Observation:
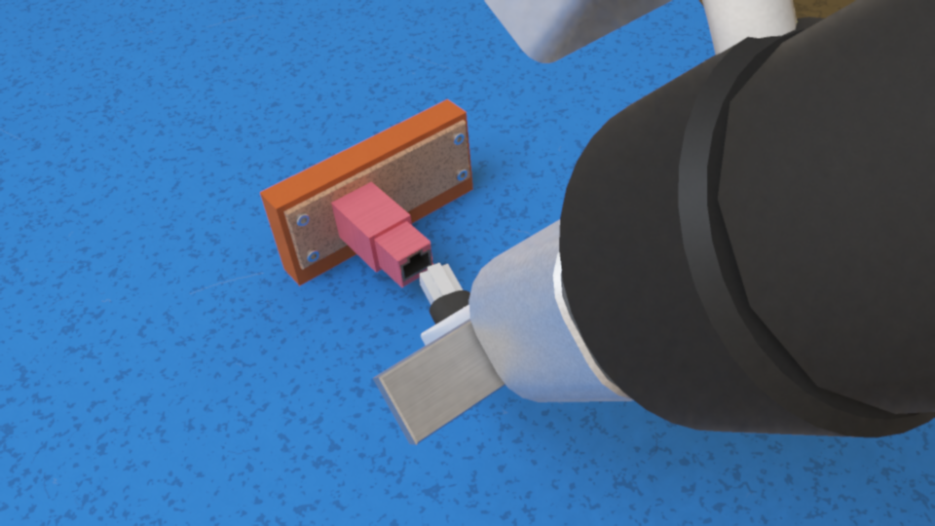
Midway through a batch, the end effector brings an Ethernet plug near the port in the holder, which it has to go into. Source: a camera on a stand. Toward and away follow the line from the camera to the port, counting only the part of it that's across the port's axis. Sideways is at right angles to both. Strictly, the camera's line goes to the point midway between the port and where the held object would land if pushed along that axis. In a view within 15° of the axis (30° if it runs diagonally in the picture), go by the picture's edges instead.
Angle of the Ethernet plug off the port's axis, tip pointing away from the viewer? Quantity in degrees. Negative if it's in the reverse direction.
0
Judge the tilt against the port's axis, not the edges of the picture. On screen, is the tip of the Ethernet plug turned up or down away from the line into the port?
up
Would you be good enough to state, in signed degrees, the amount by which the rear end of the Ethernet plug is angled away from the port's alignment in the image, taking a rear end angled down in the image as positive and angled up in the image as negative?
+15°
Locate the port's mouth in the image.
(416, 265)
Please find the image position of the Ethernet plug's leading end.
(433, 273)
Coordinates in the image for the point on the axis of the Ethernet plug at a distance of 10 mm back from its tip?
(444, 292)
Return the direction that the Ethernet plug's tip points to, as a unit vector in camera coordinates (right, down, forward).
[-0.42, -0.70, 0.58]
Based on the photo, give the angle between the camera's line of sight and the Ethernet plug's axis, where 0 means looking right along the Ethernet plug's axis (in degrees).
54 deg
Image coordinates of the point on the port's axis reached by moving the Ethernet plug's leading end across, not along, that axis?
(429, 276)
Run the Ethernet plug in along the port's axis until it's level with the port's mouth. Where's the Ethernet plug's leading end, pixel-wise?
(420, 262)
